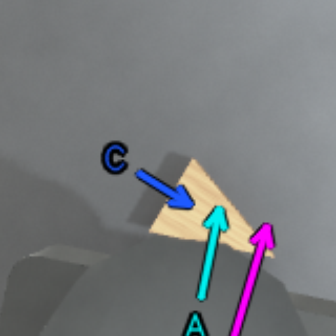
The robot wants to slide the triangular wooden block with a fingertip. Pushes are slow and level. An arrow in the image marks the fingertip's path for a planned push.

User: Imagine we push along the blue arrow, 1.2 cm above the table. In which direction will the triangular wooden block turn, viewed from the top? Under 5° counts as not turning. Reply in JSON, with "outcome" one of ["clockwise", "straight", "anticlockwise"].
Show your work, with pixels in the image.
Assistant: The push goes from (139, 173) to (189, 204).
In the image, it goes mostly right.
The center of mass is at (206, 214).
The push's line passes through the center of mass.
Pushing right, through the center of mass, slides it with almost no turn.
Answer: {"outcome": "straight"}
